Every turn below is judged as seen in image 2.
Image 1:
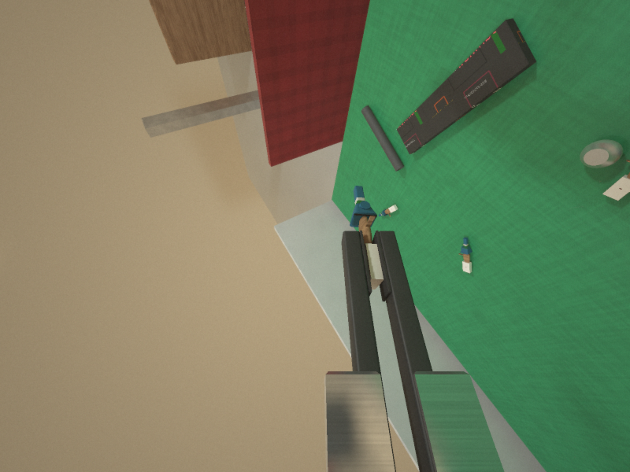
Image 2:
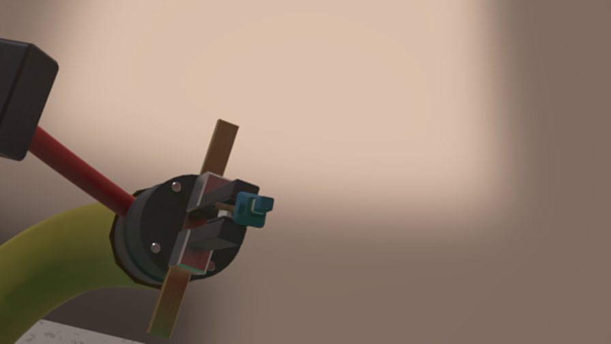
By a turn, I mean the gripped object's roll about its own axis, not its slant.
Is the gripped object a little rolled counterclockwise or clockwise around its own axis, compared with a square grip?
counterclockwise
